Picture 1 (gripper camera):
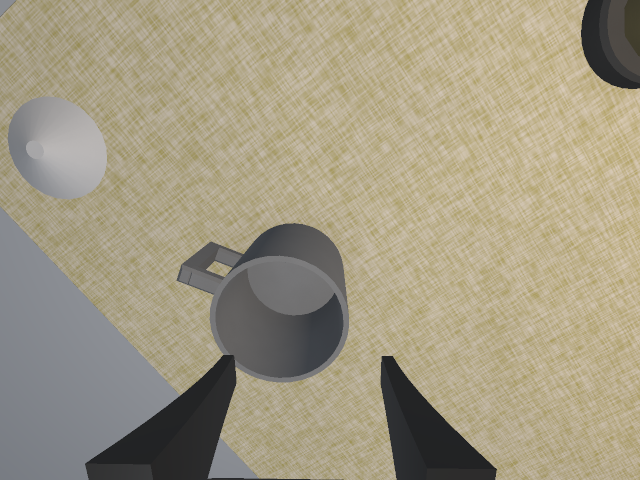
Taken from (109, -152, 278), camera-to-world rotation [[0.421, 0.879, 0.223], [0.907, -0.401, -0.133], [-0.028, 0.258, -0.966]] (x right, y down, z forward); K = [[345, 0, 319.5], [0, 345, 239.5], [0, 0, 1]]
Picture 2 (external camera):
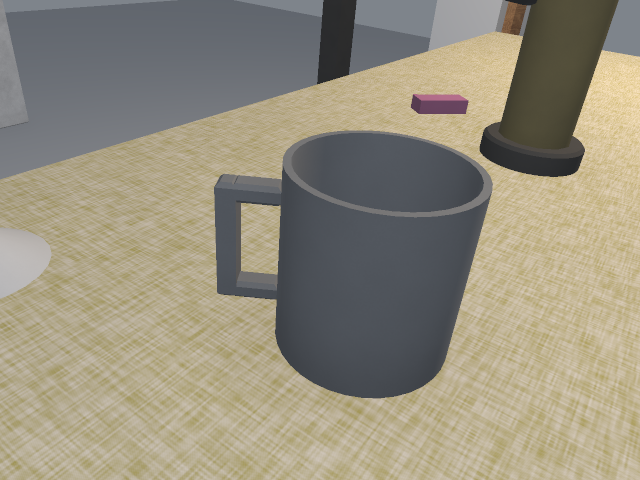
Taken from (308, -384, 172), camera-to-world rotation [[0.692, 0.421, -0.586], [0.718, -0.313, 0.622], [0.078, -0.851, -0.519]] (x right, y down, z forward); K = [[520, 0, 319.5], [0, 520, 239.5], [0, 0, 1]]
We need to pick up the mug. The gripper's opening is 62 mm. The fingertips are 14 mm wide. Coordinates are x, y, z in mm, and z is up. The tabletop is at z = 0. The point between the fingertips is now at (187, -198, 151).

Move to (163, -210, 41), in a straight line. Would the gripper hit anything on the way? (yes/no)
yes
